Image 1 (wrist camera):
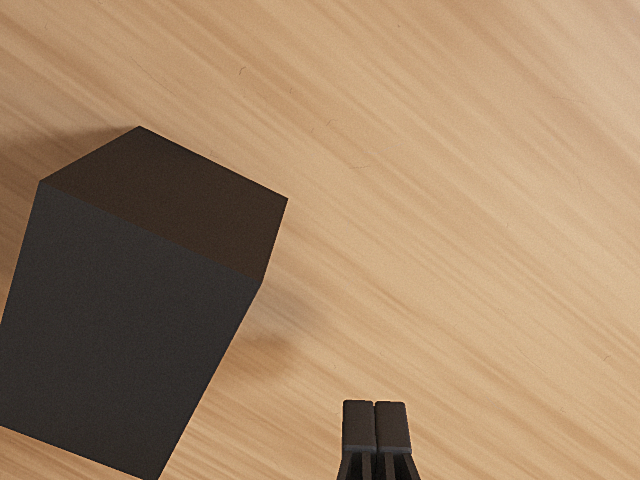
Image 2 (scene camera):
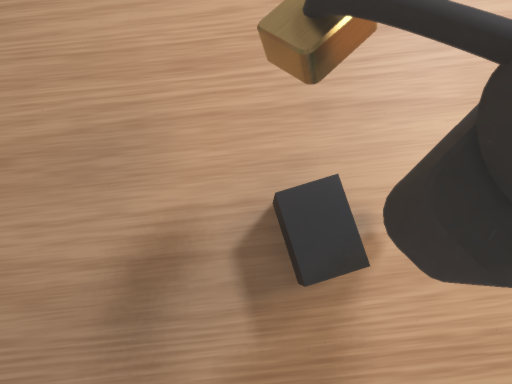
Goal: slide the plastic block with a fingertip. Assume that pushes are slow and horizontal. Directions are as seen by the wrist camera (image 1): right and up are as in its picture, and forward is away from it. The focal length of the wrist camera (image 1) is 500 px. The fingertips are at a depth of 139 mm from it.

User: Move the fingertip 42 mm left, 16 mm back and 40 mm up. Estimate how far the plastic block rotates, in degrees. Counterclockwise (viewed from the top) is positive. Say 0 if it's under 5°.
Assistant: 26
